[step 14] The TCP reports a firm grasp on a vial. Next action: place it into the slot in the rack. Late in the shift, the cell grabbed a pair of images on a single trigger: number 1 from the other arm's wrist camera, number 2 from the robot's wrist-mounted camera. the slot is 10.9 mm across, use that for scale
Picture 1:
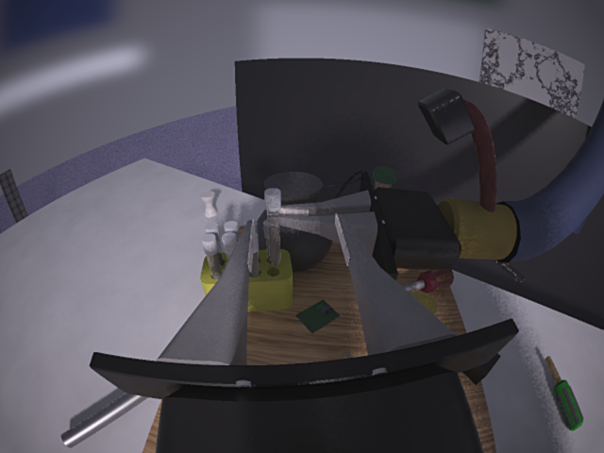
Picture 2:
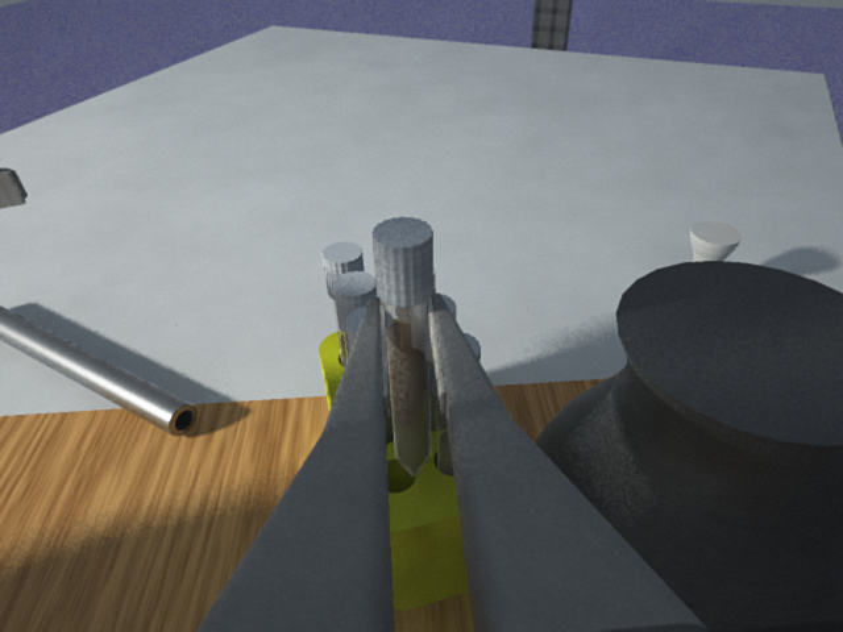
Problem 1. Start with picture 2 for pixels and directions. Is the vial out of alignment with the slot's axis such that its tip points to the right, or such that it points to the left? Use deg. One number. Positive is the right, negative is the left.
0
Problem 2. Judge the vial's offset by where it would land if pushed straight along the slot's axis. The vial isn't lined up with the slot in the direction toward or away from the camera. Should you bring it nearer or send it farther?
Farther
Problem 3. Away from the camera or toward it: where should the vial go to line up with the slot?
Away from it
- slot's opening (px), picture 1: [273, 271]
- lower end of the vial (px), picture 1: [275, 266]
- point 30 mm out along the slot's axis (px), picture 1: [271, 244]
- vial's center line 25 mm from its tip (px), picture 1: [274, 243]
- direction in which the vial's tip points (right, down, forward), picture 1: [-0.03, 0.83, 0.56]
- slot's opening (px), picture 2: [395, 475]
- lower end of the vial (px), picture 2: [414, 473]
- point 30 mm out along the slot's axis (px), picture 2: [389, 394]
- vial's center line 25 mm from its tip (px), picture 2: [411, 405]
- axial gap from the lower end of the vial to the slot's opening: 2 mm
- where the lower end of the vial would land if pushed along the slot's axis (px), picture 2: [414, 477]
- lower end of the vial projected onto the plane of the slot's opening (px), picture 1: [275, 268]
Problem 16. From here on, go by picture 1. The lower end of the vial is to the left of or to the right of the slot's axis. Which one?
right
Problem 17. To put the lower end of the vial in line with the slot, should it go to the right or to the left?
left
